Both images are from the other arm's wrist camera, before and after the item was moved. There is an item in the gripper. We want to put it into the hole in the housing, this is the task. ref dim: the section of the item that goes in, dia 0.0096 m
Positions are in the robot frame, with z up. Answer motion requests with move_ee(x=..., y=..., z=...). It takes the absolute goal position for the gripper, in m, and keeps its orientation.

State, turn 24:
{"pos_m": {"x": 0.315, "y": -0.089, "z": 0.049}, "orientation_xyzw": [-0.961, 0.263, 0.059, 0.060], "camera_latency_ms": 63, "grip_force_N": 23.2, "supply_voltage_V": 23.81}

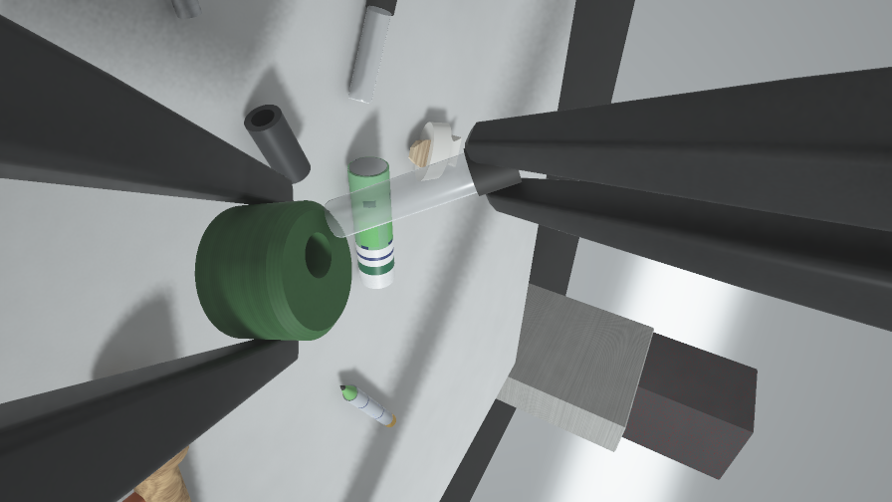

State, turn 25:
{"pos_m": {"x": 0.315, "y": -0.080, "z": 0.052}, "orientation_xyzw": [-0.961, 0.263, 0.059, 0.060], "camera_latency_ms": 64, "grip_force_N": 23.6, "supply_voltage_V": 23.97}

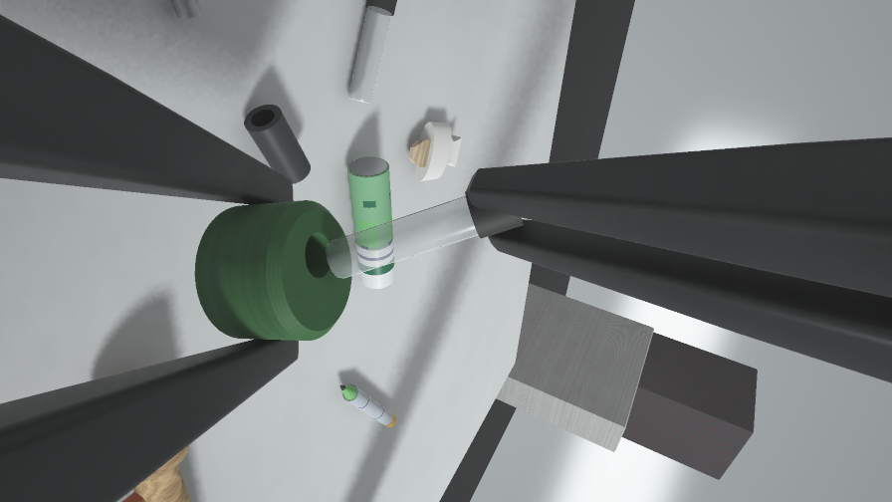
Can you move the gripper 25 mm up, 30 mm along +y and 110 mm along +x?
move_ee(x=0.425, y=-0.050, z=0.077)
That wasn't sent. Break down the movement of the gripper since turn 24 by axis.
{"x": 0.000, "y": 0.009, "z": 0.003}
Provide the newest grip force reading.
23.6 N
